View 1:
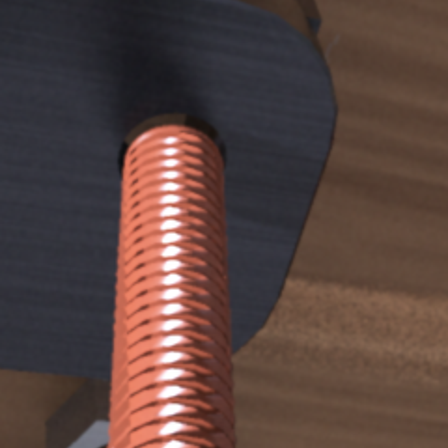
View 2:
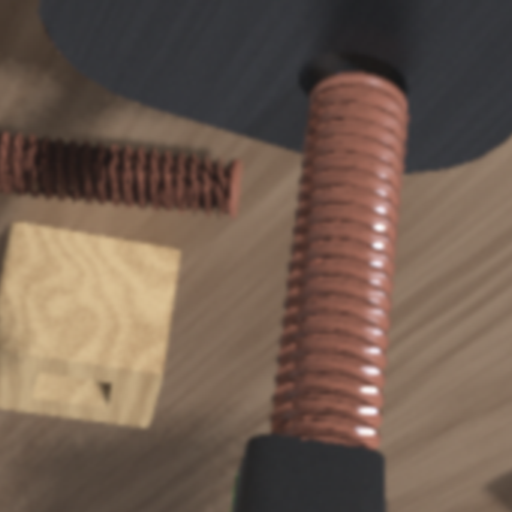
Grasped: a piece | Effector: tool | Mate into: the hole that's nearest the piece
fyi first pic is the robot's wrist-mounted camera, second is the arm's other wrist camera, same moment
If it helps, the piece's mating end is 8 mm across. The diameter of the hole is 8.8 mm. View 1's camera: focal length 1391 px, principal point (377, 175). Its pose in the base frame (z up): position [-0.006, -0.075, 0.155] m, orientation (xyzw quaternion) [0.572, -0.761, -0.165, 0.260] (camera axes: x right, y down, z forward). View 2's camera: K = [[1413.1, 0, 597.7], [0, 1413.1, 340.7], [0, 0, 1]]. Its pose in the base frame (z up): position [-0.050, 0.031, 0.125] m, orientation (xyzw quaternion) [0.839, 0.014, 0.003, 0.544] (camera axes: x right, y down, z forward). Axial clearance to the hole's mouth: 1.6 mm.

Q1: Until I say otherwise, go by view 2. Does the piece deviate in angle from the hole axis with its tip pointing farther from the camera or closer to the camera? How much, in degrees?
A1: 5° farther

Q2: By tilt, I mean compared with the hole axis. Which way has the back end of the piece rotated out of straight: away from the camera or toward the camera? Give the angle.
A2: Toward the camera, 5°

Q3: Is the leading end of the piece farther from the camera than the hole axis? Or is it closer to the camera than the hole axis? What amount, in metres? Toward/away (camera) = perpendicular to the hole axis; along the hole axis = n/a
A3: 0.0000 m

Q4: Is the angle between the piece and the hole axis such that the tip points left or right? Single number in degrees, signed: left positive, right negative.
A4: 0
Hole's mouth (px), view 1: (172, 159)
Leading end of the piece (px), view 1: (173, 164)
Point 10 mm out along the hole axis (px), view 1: (184, 231)
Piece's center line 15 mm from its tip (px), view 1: (173, 281)
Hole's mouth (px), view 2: (353, 84)
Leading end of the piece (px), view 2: (359, 102)
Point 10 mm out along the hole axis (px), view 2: (342, 192)
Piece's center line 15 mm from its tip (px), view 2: (343, 259)
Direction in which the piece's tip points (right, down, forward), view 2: [0.00, -0.87, 0.49]
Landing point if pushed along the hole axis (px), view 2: (361, 85)
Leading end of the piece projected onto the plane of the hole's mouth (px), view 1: (171, 153)
